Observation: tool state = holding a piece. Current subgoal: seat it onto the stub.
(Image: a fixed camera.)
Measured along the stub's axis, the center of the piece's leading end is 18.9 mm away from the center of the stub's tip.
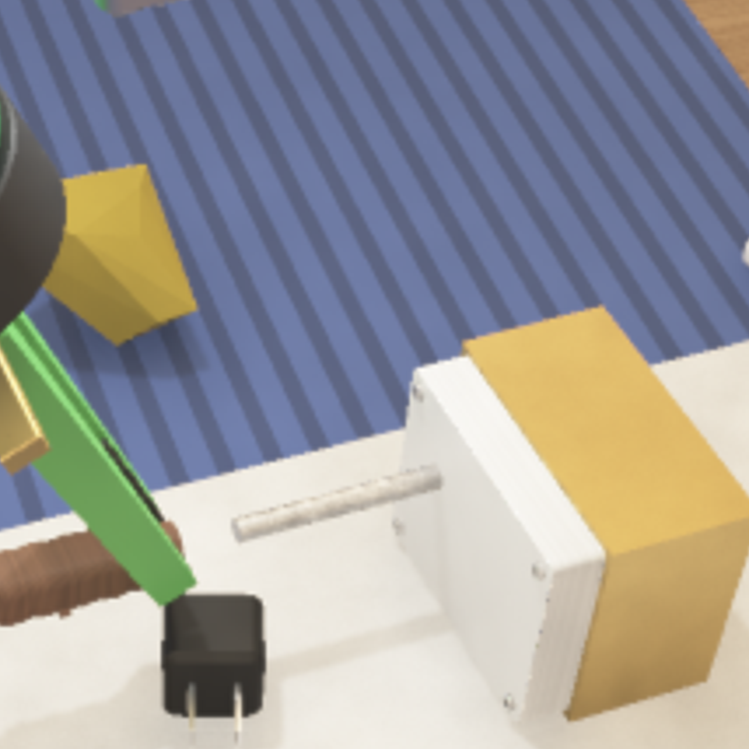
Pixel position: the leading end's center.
(176, 543)
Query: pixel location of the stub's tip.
(236, 531)
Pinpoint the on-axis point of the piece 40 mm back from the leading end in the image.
(36, 580)
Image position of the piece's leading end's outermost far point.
(170, 545)
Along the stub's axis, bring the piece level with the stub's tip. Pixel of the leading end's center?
(240, 526)
